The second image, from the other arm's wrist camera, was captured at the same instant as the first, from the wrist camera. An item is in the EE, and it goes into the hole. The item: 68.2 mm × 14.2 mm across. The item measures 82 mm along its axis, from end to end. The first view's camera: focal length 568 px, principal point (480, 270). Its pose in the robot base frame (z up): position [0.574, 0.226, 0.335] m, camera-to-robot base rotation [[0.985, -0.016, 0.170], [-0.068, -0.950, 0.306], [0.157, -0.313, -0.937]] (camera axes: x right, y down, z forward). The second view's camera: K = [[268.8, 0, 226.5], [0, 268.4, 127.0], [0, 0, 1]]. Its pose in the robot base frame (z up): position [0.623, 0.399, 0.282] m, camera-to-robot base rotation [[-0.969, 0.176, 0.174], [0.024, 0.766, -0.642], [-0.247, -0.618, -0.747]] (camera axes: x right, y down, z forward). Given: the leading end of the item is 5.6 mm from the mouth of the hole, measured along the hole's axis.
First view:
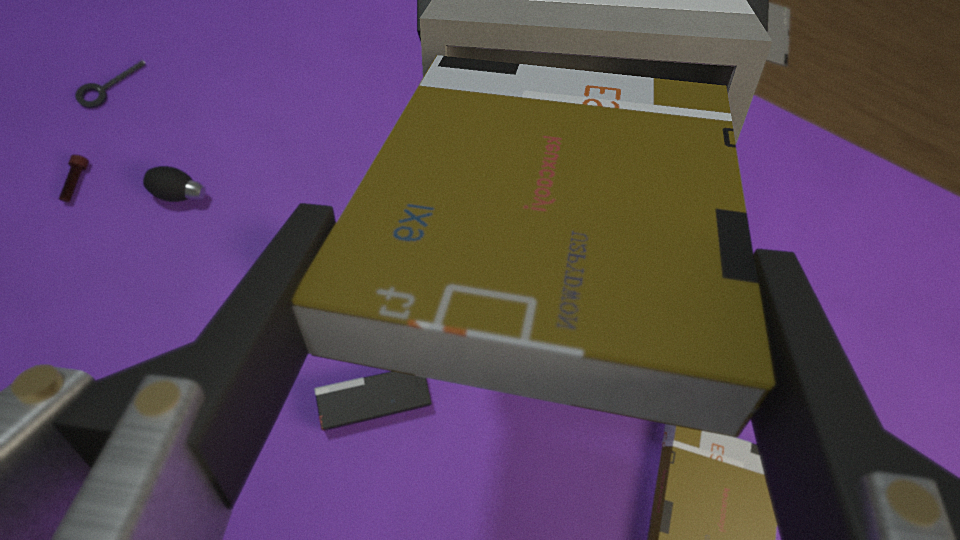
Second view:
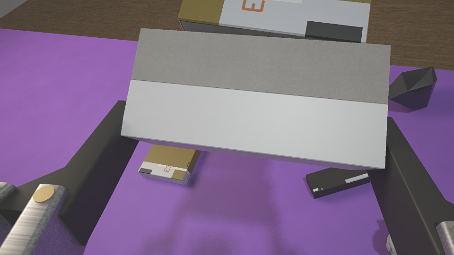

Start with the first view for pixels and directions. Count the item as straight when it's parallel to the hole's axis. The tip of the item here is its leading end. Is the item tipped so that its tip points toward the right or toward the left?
Its tip points toward the right.

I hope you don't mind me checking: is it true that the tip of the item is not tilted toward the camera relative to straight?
No

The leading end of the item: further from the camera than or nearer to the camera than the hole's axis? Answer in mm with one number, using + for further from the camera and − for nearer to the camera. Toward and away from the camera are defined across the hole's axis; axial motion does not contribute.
-0.2

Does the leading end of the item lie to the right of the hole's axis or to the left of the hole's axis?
left
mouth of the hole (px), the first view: (582, 87)
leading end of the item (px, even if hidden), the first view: (572, 96)
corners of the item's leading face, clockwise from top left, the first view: (438, 56), (724, 86), (707, 136), (440, 104)
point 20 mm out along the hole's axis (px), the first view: (581, 124)
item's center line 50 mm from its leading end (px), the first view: (544, 229)
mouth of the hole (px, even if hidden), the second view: (258, 54)
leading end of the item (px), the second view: (266, 41)
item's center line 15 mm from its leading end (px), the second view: (273, 7)
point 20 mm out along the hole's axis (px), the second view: (264, 6)
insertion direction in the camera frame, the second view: [-0.13, 0.98, -0.15]
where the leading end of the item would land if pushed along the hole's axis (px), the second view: (264, 55)
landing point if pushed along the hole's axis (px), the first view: (573, 86)
